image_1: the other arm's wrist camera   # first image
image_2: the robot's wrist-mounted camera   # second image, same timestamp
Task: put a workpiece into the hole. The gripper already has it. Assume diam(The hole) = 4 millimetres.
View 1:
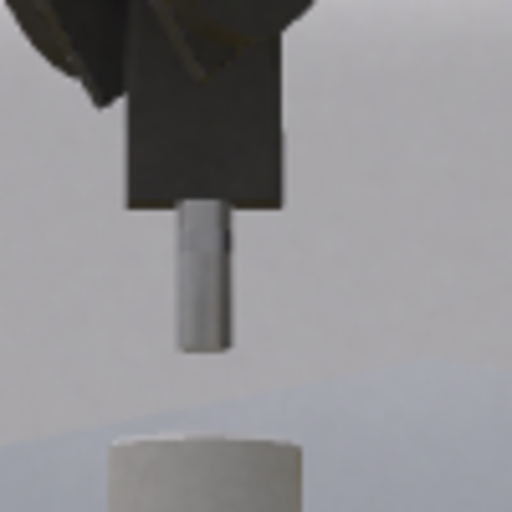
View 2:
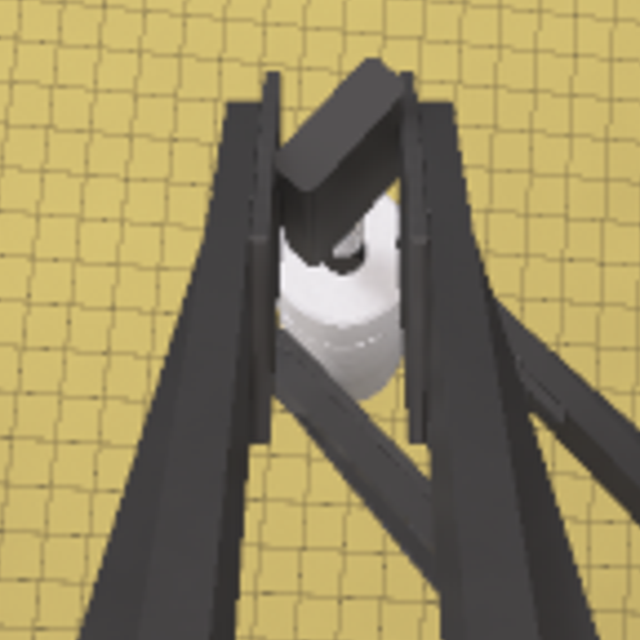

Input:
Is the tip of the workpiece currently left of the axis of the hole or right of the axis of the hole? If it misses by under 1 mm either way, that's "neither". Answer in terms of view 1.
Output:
neither

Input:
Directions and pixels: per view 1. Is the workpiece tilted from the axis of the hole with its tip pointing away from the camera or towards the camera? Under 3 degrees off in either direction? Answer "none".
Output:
none
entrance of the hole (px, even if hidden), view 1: (204, 441)
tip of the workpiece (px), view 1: (204, 349)
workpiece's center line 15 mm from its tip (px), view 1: (203, 117)
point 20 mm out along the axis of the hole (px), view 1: (204, 128)
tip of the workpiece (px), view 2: (342, 234)
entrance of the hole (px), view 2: (343, 250)
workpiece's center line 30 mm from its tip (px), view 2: (340, 133)
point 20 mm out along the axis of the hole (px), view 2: (342, 191)
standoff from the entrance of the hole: 6 mm
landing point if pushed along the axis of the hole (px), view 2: (342, 250)
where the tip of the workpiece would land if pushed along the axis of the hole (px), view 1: (204, 441)
